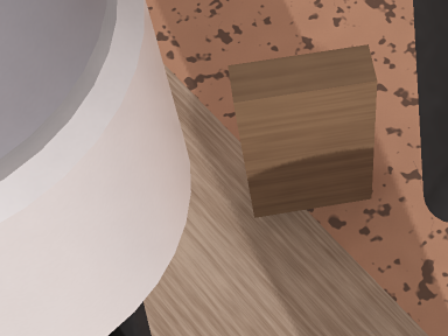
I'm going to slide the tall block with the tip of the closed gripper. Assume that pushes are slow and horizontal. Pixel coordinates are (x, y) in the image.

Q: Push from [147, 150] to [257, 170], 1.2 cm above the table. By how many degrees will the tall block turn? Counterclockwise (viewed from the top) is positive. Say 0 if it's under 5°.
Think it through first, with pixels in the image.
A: In the image, it goes mostly right.
The center of mass is at [306, 138]. Projected to the push's height, it's at [309, 178].
The push's line passes through the center of mass.
Pushing right, through the center of mass, slides it with almost no turn.
Answer: 0
